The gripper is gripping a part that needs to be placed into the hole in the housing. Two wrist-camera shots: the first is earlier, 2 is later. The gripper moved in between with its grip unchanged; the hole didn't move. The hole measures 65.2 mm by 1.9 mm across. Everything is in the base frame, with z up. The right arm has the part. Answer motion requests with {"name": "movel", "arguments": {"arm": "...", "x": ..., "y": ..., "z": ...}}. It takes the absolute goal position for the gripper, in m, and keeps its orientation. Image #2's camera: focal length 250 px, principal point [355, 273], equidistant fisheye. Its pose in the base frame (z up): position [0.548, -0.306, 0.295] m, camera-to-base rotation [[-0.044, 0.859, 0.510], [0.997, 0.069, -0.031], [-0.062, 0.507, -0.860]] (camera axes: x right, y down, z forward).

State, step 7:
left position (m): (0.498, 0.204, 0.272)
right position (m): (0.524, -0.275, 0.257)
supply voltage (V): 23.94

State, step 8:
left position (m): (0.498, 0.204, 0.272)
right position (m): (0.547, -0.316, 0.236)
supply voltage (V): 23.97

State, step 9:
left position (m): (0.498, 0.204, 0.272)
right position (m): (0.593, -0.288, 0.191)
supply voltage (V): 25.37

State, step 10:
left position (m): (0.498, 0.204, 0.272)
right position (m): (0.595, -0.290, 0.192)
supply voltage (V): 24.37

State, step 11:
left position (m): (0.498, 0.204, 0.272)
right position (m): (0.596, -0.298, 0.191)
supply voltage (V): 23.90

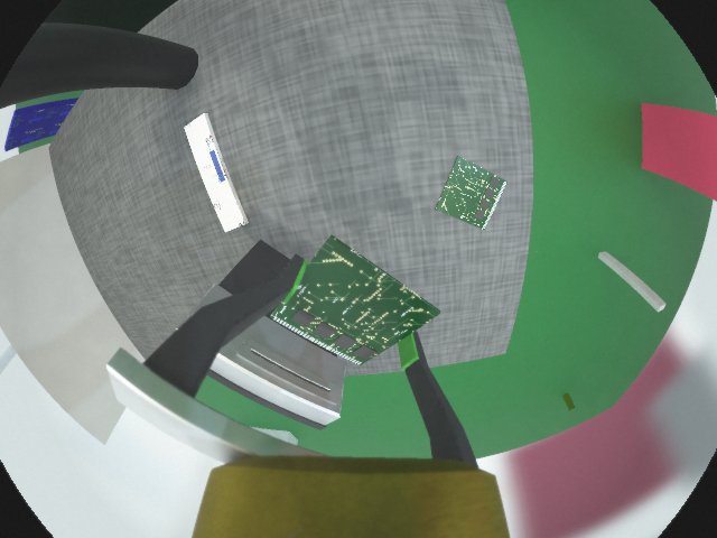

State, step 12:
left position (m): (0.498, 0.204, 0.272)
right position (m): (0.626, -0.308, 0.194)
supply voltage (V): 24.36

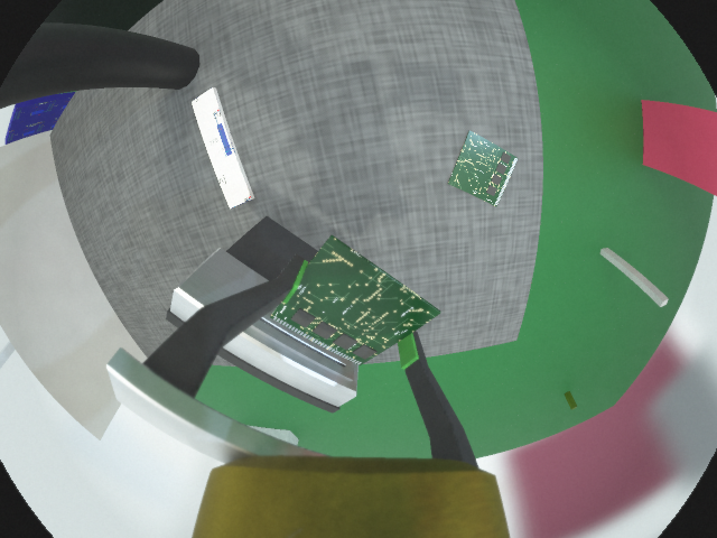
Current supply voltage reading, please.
24.36 V
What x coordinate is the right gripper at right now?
0.626
